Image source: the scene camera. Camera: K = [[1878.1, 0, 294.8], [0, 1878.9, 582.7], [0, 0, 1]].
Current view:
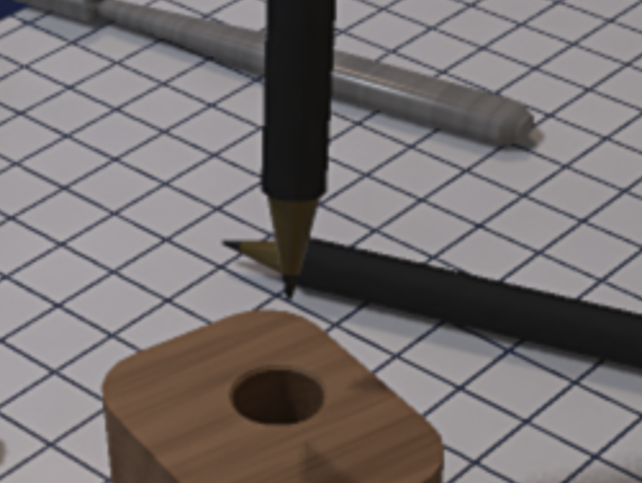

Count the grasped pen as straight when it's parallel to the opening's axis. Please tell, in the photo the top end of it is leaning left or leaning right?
right
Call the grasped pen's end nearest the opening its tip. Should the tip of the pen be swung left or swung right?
It should be swung right.
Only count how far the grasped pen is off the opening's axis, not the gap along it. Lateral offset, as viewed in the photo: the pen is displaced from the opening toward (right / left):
Right
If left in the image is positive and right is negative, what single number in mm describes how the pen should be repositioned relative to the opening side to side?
+2.2 mm
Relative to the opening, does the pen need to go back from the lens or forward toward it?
Forward toward the lens, 2.2 mm.
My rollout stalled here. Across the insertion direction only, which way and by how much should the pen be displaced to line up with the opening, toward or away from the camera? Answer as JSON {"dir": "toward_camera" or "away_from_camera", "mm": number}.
{"dir": "toward_camera", "mm": 2.2}
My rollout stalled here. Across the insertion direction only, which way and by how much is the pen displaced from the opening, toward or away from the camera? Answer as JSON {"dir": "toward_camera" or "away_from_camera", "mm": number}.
{"dir": "away_from_camera", "mm": 2.2}
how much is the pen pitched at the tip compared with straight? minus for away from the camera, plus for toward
+10°
